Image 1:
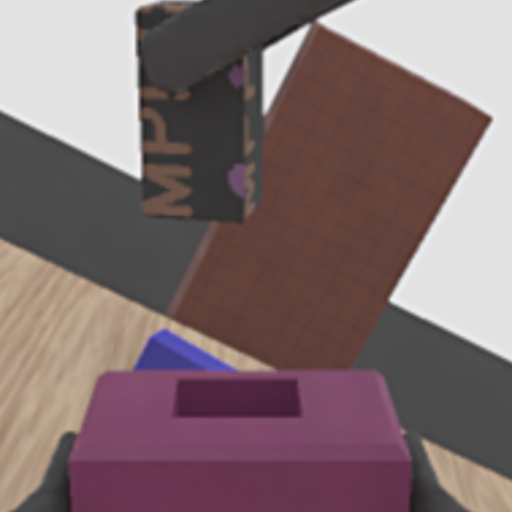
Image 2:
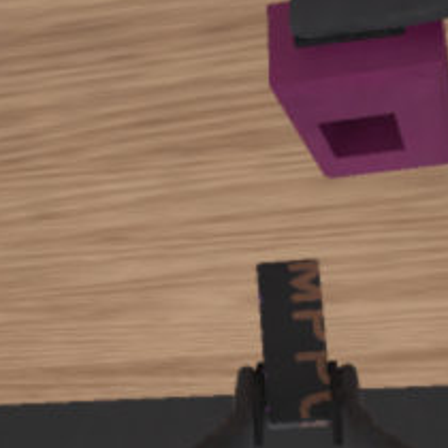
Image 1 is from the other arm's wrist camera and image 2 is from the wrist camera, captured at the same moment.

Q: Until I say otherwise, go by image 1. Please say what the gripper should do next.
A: Swing the held piece's rear end 3° away from the camera, pivoting on its tip. Twist it 14° counterclockwise, as seen from its rear end. Shift the held piece 4 mm right and 16 mm towards the camera. Then guide it straight in.

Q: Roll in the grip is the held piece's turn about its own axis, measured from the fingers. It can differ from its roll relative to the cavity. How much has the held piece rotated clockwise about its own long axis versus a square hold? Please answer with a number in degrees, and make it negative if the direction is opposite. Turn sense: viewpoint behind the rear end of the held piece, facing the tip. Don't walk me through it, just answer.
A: +1
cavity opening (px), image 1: [237, 397]
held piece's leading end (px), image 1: [204, 210]
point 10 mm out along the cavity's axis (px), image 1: [237, 326]
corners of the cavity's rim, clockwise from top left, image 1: [177, 378], [297, 378], [302, 417], [171, 417]
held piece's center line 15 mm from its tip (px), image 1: [202, 102]
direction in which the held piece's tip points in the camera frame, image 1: [0.00, 0.92, 0.39]
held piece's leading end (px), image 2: [287, 270]
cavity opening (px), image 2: [363, 137]
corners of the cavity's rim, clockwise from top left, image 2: [316, 123], [394, 113], [405, 149], [335, 158]
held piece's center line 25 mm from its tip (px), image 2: [298, 408]
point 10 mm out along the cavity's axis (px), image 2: [366, 190]
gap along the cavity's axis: 22 mm
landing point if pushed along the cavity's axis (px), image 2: [283, 157]
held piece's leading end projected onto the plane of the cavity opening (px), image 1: [206, 355]

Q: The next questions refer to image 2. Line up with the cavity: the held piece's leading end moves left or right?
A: right
